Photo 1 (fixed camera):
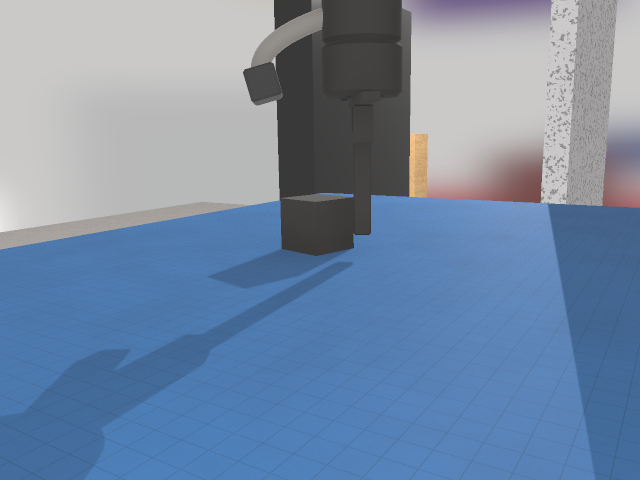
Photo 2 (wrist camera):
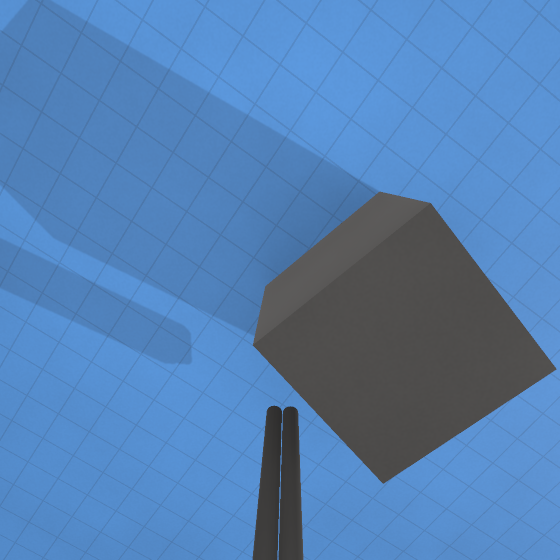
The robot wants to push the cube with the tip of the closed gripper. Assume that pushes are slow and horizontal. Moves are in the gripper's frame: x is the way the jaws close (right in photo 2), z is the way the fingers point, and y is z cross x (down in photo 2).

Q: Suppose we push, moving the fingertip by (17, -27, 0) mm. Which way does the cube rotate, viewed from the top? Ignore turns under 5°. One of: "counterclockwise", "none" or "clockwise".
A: none

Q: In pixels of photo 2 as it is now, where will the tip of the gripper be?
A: (351, 337)

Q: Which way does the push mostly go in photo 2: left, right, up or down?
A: up

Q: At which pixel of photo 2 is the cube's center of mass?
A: (381, 319)

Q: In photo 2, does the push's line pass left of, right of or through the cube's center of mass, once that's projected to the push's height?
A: Through it

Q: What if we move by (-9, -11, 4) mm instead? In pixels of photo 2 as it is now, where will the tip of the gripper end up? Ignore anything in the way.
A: (251, 379)

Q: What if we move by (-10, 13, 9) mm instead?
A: (249, 443)

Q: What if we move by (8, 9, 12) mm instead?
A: (308, 428)
